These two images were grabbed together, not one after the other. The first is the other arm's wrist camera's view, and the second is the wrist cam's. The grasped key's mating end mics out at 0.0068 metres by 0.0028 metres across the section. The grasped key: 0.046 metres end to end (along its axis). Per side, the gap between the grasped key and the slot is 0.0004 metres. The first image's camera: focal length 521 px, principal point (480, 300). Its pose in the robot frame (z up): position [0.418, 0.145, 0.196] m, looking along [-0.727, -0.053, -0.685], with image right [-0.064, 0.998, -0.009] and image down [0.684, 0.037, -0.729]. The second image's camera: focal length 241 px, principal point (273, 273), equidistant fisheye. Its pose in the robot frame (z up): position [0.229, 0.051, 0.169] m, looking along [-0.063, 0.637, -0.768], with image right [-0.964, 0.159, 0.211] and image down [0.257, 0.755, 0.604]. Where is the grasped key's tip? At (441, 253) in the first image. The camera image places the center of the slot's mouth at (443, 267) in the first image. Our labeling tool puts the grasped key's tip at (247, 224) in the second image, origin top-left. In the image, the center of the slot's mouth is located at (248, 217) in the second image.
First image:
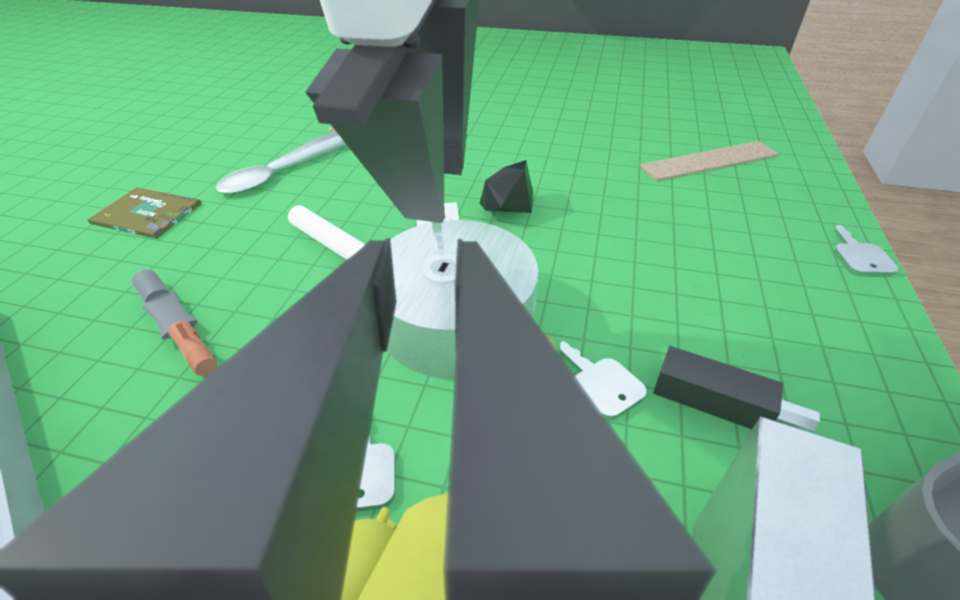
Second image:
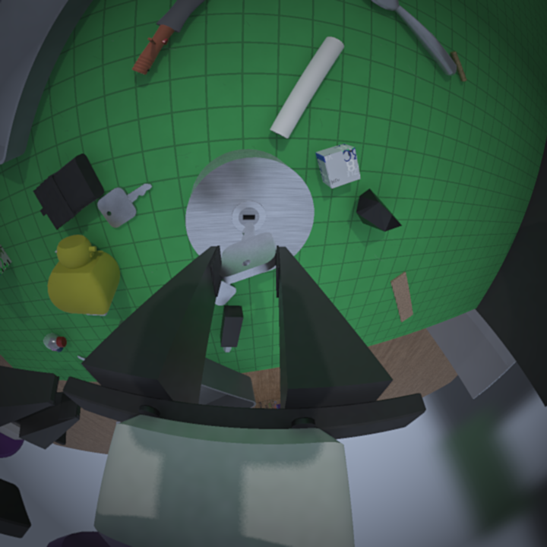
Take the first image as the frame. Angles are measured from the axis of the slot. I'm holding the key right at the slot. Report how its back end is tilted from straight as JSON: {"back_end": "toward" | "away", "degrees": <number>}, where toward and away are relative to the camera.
{"back_end": "toward", "degrees": 6.4}

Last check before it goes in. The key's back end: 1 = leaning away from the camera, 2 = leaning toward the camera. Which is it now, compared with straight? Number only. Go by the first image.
2

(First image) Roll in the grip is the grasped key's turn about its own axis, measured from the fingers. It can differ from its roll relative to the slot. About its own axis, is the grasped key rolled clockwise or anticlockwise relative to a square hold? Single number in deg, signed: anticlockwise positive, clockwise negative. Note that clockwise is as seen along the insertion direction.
20.8

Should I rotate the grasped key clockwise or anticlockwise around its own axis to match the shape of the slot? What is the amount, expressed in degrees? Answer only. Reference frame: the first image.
Clockwise, 25.1°

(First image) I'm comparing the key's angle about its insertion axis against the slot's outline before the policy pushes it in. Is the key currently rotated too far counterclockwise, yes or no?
Yes.
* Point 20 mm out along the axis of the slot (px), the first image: (441, 233)
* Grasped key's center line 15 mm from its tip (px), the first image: (438, 229)
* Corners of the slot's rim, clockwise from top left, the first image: (442, 261), (449, 263), (444, 272), (437, 271)
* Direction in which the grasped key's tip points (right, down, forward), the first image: [0.05, 0.64, 0.76]
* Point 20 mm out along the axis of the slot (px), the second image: (253, 232)
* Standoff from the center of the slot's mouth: 9.6 mm
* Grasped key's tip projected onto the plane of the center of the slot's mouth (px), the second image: (246, 217)
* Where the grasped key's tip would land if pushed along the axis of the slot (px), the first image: (443, 269)

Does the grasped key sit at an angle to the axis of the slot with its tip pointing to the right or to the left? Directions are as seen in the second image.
Right

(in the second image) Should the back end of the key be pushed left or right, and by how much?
Right, 6.7°
